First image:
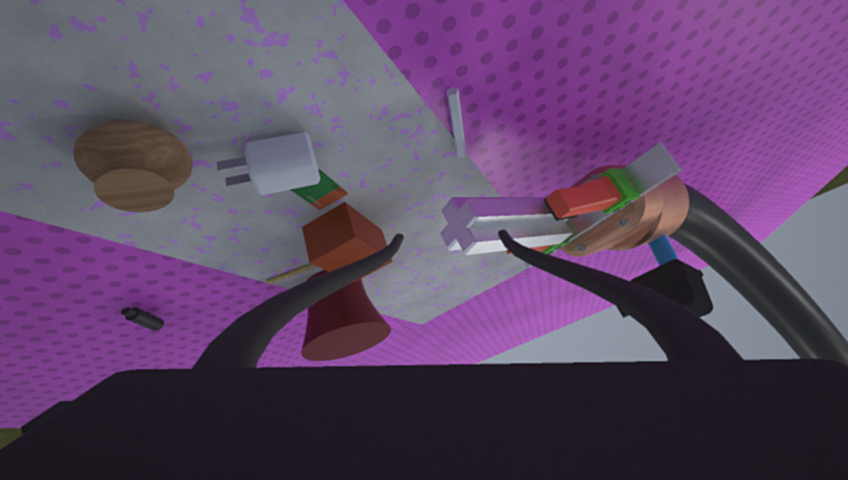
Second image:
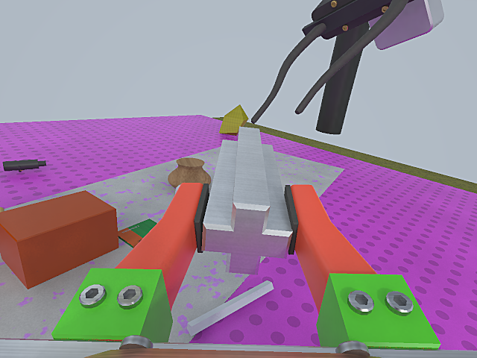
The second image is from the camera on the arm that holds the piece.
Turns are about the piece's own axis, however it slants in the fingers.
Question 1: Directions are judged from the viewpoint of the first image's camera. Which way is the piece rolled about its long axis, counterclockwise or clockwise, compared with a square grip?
counterclockwise
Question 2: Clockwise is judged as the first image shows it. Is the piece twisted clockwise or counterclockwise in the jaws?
counterclockwise
